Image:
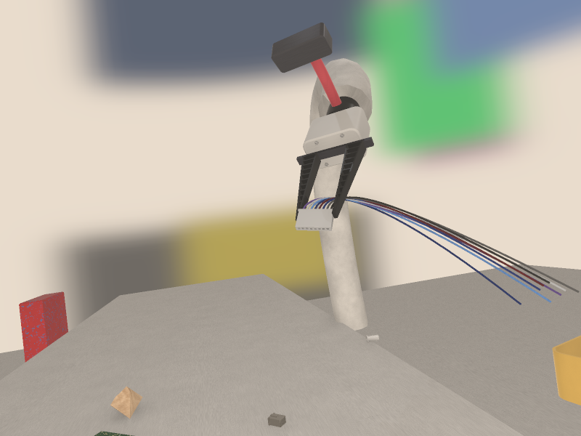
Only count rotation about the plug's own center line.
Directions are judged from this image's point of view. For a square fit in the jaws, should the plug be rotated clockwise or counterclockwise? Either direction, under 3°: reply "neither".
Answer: counterclockwise

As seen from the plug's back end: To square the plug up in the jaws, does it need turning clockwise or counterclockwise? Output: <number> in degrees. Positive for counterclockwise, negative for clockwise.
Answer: -14

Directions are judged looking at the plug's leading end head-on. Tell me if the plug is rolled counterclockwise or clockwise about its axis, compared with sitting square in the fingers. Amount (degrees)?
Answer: clockwise, 14°

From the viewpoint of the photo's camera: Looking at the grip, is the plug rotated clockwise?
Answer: yes
